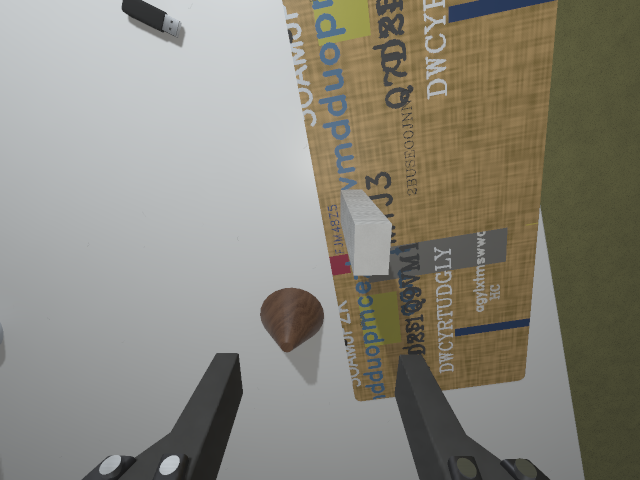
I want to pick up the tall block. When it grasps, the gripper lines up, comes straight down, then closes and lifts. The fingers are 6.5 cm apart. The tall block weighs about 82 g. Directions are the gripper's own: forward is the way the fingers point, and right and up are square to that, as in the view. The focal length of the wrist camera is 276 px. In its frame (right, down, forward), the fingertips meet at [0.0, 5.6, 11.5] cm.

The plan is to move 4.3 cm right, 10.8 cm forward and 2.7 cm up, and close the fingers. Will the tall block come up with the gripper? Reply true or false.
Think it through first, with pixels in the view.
Open fingertips: [333, 233] and [420, 233]
Their height above the table: 8.4 cm
Way in: clear.
The fingers overlap it by 4.1 cm from their tips.
Width at the pads: 2.5 cm
Once gripped, the pads press on it head-on.
Weight: about 82 g
Center of mass: [358, 222], 0.3 cm horizontally from the middle of where it's gripped
The pads can hold that.
Answer: true

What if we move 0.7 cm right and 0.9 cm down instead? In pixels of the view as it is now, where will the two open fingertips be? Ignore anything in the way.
[258, 390] and [409, 391]

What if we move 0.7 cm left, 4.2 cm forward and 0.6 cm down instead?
[249, 322] and [364, 323]
